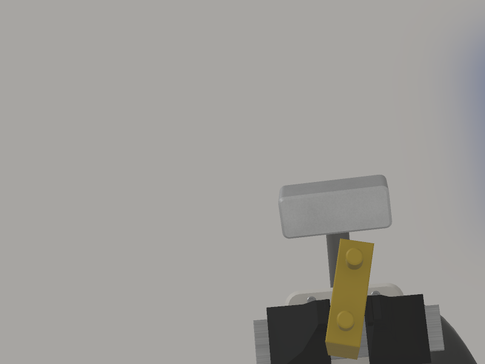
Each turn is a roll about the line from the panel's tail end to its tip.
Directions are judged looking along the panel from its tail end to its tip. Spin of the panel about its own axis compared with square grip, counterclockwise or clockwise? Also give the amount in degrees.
Counterclockwise, 13.8°
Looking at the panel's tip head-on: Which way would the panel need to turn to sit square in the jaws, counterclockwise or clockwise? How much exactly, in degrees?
Counterclockwise, 13.8°
